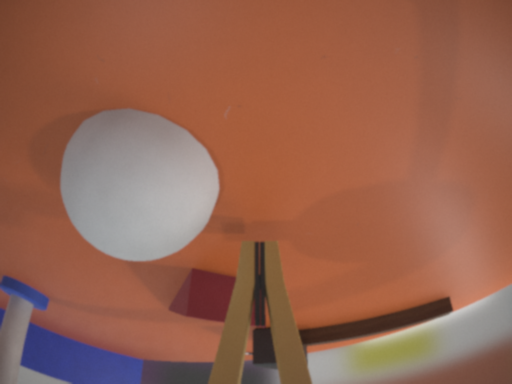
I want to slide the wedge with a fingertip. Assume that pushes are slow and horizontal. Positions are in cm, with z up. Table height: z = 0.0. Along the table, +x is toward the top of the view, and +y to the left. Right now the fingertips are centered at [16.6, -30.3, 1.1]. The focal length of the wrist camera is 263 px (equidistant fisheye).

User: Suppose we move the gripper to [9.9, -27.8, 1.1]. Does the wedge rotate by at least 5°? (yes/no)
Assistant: no

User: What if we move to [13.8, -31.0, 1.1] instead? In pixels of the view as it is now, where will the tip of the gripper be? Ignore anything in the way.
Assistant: [270, 272]

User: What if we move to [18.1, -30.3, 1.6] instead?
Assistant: [260, 241]
